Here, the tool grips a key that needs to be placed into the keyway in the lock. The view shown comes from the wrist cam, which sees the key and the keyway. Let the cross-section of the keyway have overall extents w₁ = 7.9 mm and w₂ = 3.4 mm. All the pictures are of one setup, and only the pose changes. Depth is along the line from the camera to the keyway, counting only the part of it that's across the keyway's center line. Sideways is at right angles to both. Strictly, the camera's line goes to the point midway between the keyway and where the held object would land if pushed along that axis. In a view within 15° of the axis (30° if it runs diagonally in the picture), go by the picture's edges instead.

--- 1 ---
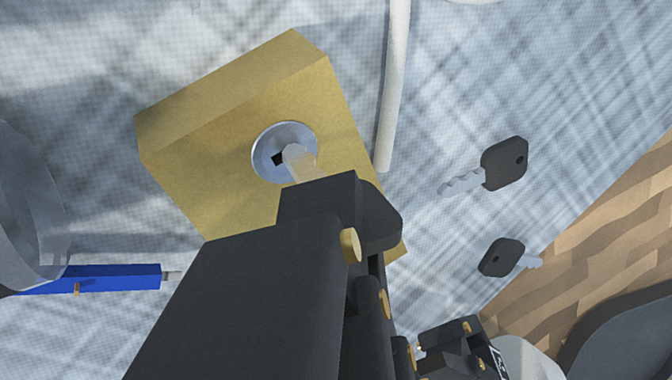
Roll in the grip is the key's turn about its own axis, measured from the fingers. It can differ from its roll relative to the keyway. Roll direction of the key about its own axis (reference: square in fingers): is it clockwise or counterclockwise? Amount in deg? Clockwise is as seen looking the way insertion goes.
clockwise, 21.3°
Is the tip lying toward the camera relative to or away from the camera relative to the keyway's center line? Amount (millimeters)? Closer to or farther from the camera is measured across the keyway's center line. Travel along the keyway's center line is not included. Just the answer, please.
toward, 0.8 mm
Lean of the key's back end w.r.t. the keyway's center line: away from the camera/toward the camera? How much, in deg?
away, 2.5°
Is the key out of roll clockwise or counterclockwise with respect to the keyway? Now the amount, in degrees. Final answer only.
clockwise, 21.3°
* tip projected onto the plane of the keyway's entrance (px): (291, 147)

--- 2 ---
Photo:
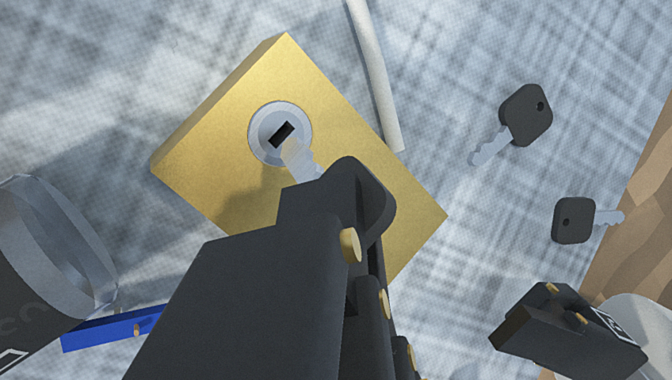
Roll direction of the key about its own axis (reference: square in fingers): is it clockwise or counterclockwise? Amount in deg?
counterclockwise, 21.2°
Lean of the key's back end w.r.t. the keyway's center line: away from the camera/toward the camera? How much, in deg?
away, 12.6°
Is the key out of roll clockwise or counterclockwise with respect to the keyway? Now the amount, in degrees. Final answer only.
counterclockwise, 7.3°
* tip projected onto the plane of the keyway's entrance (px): (279, 139)
